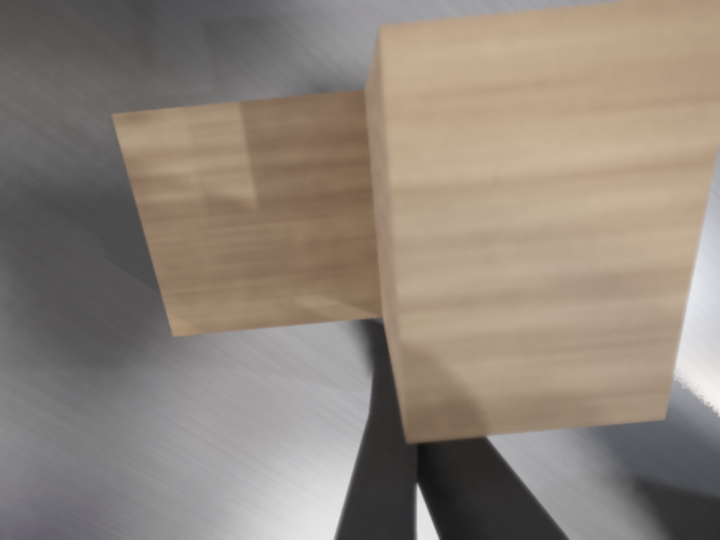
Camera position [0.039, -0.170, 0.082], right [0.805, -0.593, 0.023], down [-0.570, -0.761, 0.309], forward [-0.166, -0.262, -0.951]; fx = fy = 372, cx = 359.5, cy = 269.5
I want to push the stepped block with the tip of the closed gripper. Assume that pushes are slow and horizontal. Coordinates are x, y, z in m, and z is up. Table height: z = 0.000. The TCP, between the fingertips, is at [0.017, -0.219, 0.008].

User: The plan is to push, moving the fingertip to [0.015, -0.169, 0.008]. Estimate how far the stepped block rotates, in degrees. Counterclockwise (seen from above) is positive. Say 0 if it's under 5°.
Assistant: -40
